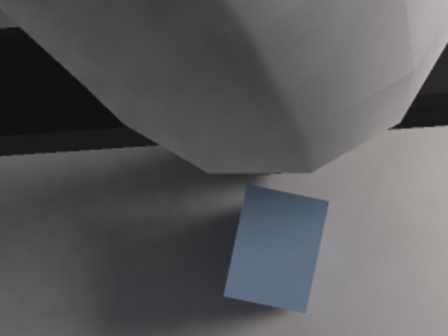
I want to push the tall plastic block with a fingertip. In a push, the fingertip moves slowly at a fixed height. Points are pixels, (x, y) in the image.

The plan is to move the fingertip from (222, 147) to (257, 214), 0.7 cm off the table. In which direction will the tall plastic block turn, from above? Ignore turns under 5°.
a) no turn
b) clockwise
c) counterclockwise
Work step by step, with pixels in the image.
In the image, it goes mostly down.
The center of mass is at (276, 252).
The push's line passes through the center of mass.
Pushing down, through the center of mass, slides it with almost no turn.
Answer: a
